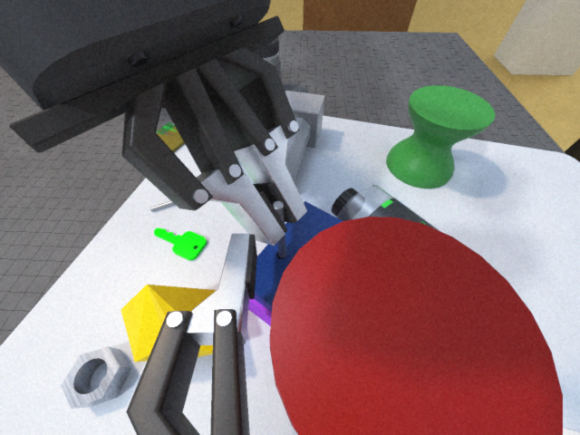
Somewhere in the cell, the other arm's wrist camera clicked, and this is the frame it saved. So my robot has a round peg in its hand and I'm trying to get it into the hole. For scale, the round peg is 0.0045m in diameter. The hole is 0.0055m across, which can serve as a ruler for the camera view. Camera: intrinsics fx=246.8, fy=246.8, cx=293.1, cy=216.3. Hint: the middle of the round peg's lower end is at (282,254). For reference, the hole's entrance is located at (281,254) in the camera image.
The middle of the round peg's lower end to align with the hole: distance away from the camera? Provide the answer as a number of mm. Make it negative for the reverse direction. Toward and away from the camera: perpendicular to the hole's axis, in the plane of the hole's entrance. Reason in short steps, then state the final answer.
Lower end at (282,254), hole at (281,254)
Gap along the axis ≈ 0.2 mm
Pushed straight in, it lands at (282,254)
Its miss has a component of 0.2 px towards the camera
Scale that way ≈ 1.59 px/mm
Offset = 0.2 / 1.59 = 0.1 mm
Answer: 0.1
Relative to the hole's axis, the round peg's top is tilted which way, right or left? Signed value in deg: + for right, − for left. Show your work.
Lower end at (282,254)
30 mm back along its center line: (279,225)
If it were straight, that would be at (280,225)
The difference has a component of 0.4 px left
At about 2.14 px/mm, that's 0.4 / 2.14 = 0.2 mm
Its top leans asin(0.2 / 30) = 0° that way
Answer: 0
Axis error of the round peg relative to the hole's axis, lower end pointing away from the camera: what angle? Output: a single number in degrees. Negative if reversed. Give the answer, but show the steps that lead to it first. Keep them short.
If it were straight, the round peg would be seen about 27° from end-on
It's seen about 27° from end-on
Its top leans 27 - 27 = 0°
Answer: 0
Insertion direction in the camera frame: [0.00, 0.58, 0.81]
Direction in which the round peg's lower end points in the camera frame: [0.01, 0.58, 0.81]
